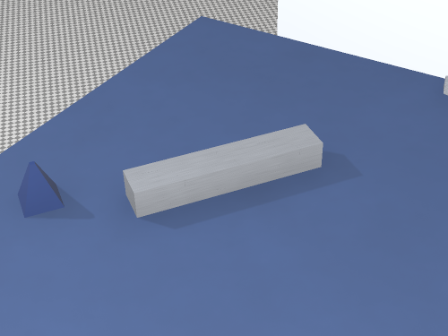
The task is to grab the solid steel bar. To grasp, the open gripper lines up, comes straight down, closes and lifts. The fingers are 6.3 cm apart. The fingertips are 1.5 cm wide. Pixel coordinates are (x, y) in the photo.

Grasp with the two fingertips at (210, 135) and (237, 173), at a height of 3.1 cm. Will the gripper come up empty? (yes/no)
yes
